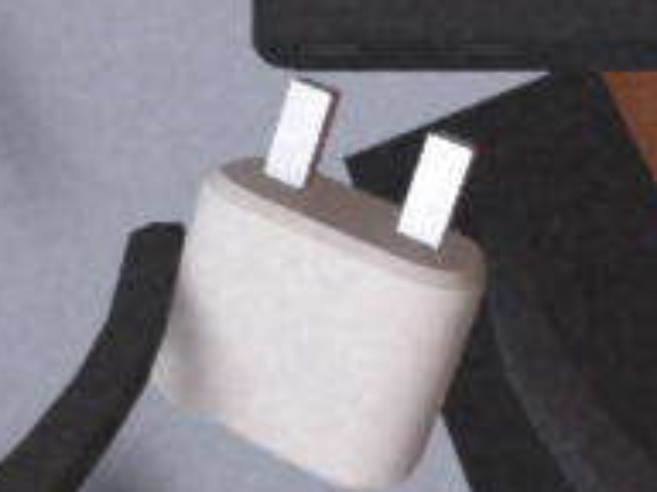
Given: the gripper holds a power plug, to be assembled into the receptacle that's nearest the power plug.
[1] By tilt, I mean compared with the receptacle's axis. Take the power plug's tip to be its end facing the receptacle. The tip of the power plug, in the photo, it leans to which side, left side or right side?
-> right

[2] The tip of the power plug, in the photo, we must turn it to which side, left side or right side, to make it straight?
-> left

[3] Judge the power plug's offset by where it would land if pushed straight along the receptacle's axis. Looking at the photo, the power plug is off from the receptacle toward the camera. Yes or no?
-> No

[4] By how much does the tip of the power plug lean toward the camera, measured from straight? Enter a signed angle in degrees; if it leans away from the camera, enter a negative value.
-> 22°

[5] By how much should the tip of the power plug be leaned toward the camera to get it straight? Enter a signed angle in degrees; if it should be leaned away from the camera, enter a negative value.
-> -22°

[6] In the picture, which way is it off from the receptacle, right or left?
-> left

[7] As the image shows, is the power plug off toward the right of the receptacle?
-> No

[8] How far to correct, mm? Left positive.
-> -3 mm
